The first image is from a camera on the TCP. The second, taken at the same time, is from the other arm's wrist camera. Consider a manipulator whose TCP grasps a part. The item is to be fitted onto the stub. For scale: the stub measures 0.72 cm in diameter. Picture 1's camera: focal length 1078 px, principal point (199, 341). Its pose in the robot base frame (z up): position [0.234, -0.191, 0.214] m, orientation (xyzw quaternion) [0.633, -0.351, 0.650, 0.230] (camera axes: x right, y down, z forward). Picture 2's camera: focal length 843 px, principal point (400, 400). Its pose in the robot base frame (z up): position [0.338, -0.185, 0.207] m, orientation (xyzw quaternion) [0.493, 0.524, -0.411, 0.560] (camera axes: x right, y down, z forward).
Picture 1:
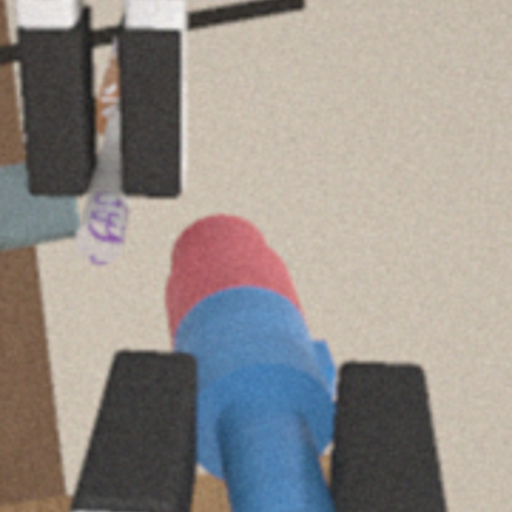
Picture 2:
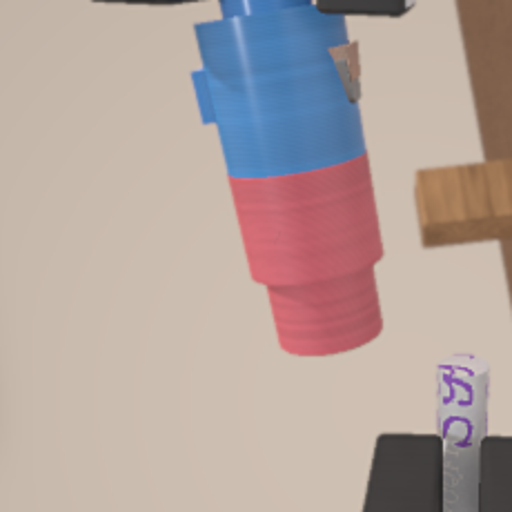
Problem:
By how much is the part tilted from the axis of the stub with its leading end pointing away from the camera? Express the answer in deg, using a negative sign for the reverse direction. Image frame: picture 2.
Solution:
-1

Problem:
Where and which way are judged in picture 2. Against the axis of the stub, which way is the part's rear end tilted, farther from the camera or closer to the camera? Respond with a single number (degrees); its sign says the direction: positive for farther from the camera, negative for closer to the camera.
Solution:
1

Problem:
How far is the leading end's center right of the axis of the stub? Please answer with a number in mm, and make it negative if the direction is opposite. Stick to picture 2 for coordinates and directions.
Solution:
-18

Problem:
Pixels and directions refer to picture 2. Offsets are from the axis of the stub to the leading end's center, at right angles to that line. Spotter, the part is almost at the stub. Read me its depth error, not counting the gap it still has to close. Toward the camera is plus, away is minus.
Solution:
-2 mm

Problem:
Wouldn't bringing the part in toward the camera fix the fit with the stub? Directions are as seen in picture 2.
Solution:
Yes
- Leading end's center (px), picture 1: (219, 257)
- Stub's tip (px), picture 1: (99, 243)
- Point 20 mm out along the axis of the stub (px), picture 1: (83, 310)
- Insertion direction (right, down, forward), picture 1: [0.03, -0.53, 0.85]
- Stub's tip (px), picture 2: (463, 365)
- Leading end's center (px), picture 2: (331, 335)
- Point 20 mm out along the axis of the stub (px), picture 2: (465, 224)
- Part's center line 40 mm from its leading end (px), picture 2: (270, 25)
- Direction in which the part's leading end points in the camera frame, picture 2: [0.15, 0.89, 0.43]
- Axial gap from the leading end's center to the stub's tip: 4 mm
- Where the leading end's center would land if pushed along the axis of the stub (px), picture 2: (333, 363)
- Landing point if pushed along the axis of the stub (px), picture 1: (219, 244)

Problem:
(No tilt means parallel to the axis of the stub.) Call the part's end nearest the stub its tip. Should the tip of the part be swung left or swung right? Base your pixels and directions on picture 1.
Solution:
It should be swung right.

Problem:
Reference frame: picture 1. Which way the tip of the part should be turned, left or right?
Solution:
It should be turned to the right.
